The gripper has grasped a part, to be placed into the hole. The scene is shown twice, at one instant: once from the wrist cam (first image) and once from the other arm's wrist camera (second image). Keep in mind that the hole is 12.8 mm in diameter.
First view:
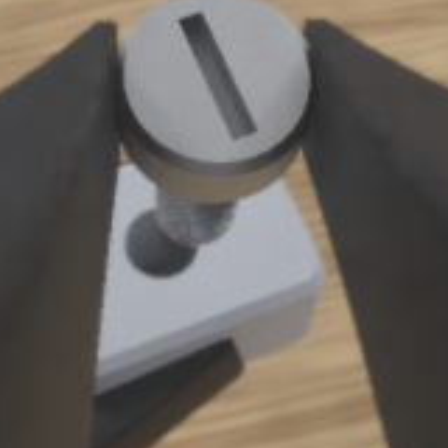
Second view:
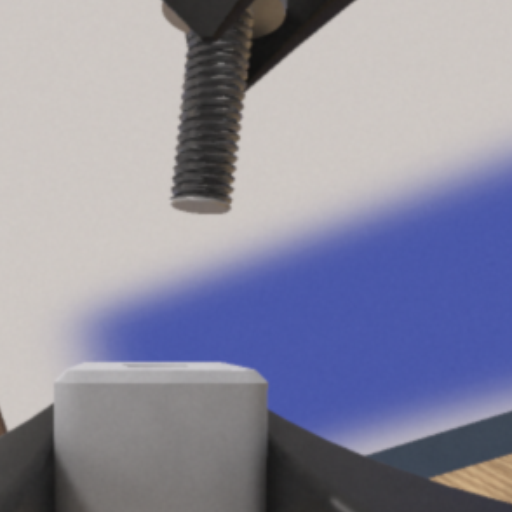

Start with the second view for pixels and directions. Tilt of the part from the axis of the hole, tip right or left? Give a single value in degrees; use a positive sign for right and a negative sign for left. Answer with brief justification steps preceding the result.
Tip at (200, 208)
30 mm back along its center line: (218, 45)
If it were straight, that would be at (201, 44)
The difference has a component of 17.5 px right
At about 5.43 px/mm, that's 17.5 / 5.43 = 3.2 mm
Its tail end leans asin(3.2 / 30) = 6° that way, so its tip points left
Final answer: -6
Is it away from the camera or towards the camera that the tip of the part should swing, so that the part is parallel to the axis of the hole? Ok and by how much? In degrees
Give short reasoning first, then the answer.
If it were straight, the part would be seen about 101° from end-on
It's seen about 102° from end-on
Its tail end leans 102 - 101 = 1° away from the camera, so its tip points towards the camera
Final answer: Away, 1°
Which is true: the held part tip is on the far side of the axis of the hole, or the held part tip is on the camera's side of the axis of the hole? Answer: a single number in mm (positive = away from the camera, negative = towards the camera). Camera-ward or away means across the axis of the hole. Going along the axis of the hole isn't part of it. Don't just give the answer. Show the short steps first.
The second view: tip at (200, 208), hole at (155, 365)
The first view: tip at (194, 207), hole at (161, 242)
Let g be the gap along the axis, d the offset away from the second view's camera, and s the offset to the right in the second view
s ≈ 8.1 mm
In the second view it looks 29.6 mm out along the axis: 1.0 g + 0.03 d = 29.6
In the first view it looks 5.1 mm across the axis (right is positive): 0.97 d + 0.25 s = 5.1
Solving: g = 29.5 mm, d = 3.2 mm
Final answer: 3.2
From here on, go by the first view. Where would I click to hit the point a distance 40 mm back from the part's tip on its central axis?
(213, 94)
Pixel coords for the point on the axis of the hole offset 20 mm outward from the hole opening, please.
(159, 192)
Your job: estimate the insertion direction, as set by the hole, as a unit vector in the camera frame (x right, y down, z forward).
[0.01, 0.59, 0.81]
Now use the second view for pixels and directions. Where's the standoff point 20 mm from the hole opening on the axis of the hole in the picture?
(156, 257)
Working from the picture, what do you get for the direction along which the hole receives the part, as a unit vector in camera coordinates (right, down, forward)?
[0.00, 1.00, 0.06]
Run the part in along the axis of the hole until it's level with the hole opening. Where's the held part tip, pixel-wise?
(199, 365)
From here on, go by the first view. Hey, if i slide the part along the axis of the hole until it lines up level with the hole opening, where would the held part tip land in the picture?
(193, 281)
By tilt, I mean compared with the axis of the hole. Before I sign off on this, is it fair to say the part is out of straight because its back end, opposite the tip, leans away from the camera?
No
